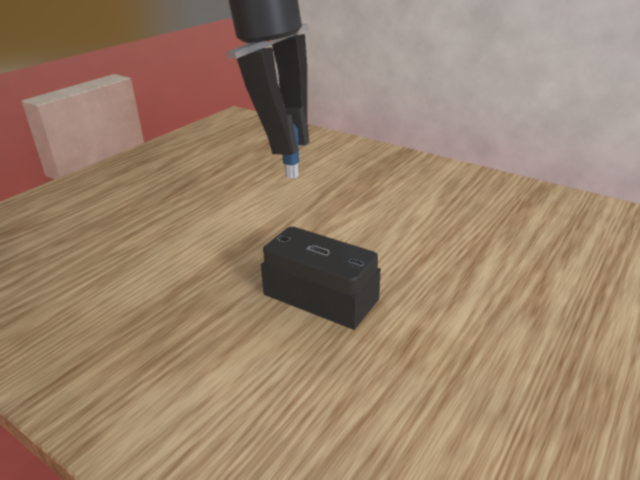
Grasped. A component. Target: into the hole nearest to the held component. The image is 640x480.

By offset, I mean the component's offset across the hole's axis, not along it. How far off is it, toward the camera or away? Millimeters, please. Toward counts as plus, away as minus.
-7.0 mm
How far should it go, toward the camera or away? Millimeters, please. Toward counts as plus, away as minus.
+7.0 mm
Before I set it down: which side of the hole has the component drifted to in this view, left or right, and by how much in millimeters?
Right, 12.2 millimeters
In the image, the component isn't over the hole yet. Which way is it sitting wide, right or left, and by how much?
Right, 12.2 mm
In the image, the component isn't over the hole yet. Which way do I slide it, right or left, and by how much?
Left, 12.2 mm
